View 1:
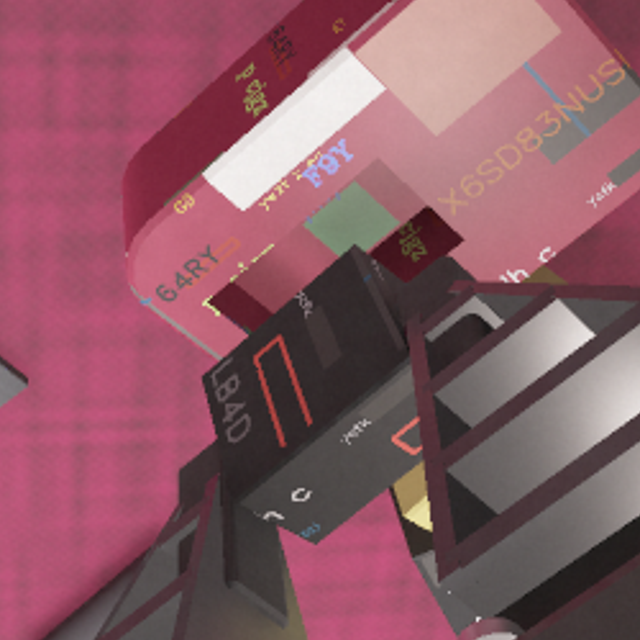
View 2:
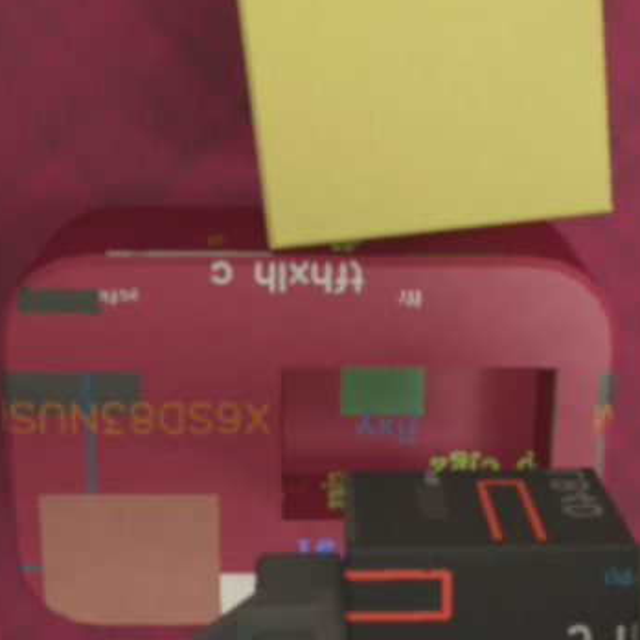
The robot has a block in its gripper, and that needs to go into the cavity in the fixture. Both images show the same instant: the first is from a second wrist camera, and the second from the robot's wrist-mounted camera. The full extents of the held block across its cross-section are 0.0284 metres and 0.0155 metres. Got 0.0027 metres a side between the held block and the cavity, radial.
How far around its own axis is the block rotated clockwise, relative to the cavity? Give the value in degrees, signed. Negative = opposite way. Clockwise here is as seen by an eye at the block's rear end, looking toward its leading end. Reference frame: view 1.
-1

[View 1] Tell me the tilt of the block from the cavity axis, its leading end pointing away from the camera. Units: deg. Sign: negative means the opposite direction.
-6

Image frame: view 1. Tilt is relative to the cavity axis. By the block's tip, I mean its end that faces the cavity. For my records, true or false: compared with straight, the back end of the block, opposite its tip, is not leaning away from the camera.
False

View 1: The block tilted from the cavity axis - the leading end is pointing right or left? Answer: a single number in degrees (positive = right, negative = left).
-4
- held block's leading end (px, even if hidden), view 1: [312, 334]
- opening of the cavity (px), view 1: [335, 271]
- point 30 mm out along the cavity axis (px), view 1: [390, 420]
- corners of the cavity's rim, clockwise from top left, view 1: [206, 301], [377, 157], [465, 240], [297, 373]
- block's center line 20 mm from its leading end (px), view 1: [359, 454]
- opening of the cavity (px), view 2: [417, 445]
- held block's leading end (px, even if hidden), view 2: [467, 532]
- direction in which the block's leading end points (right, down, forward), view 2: [-0.01, -0.15, 0.99]
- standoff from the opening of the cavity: 13.3 mm
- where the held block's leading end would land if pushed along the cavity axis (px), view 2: [454, 475]
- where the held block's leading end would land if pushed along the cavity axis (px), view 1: [294, 275]
